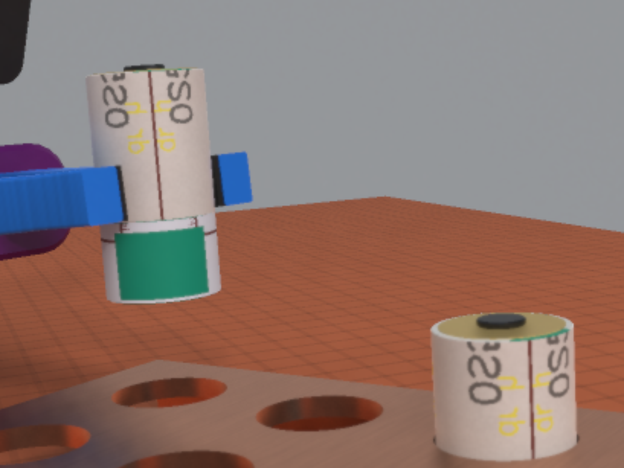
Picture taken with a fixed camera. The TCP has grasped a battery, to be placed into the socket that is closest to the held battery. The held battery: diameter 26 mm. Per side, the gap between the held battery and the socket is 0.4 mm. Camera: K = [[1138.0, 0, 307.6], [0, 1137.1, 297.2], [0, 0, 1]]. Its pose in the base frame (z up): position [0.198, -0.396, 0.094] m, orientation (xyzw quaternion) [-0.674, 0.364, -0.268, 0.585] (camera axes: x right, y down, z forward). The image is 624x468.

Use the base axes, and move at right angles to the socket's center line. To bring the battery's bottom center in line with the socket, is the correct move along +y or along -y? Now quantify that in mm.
+y, 1 mm
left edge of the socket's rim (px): [111, 397]
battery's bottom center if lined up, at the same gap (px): [160, 294]
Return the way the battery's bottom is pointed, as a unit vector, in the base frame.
[0.00, 0.00, -1.00]
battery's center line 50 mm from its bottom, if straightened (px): [144, 71]
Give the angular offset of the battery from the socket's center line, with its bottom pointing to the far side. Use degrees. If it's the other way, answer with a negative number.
0.0
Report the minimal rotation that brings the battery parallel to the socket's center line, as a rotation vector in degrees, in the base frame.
[0, 0, 0]
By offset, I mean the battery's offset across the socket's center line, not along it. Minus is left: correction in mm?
-1 mm
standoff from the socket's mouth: 23 mm
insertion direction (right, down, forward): [0.07, 0.98, 0.17]
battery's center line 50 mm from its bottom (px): [144, 71]
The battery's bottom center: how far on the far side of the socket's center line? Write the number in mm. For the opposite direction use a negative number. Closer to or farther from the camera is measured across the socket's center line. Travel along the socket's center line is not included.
-1
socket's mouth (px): [169, 392]
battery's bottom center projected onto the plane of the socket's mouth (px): [173, 392]
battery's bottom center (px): [164, 294]
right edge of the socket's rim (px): [226, 386]
